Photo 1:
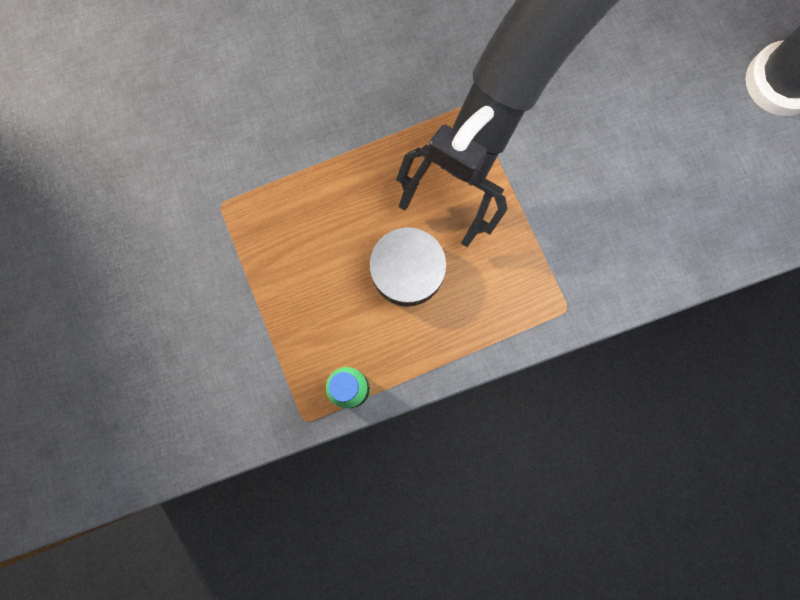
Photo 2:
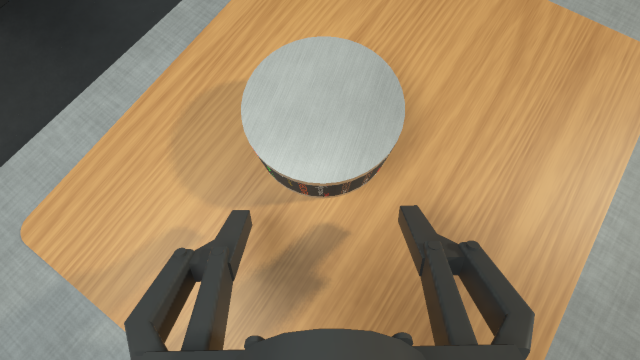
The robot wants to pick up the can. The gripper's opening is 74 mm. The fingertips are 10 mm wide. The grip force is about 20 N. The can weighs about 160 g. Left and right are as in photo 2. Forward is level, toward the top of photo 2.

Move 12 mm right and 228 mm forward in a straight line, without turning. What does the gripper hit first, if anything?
The can
